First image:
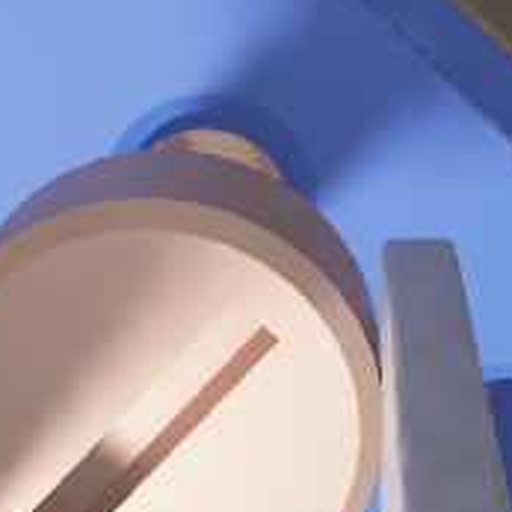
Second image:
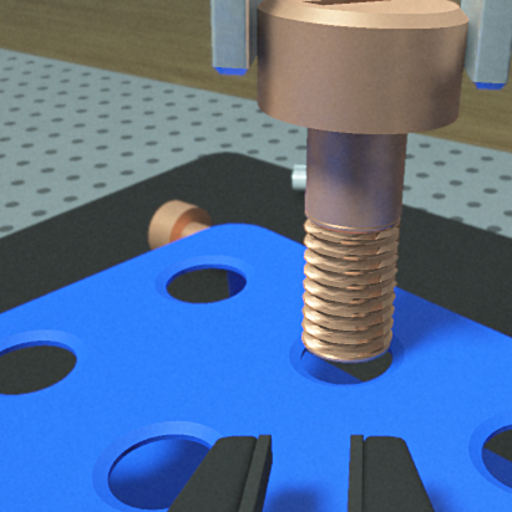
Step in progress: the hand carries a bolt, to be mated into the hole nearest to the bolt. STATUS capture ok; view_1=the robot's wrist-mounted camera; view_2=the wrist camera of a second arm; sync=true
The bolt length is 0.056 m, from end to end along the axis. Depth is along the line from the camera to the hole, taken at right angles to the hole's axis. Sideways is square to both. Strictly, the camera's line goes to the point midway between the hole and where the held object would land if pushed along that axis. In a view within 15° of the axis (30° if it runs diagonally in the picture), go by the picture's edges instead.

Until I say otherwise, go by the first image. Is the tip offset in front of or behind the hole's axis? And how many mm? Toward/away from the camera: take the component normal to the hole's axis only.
0.2 mm behind
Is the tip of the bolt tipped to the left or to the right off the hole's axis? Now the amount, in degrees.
1° left
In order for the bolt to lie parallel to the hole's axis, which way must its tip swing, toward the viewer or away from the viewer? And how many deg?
6° toward
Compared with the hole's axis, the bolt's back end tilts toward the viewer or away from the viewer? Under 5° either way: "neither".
toward
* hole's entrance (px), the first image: [210, 197]
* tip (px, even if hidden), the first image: [207, 207]
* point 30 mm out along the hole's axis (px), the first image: [163, 325]
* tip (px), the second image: [346, 342]
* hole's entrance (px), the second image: [346, 352]
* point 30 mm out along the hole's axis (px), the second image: [343, 195]
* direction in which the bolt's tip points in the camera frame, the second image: [-0.06, 0.88, 0.47]
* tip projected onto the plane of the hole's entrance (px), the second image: [346, 353]
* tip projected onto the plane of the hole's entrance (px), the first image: [210, 199]
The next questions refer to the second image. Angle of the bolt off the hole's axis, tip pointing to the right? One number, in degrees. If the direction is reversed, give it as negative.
-4
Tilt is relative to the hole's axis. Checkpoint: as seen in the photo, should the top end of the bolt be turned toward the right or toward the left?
left
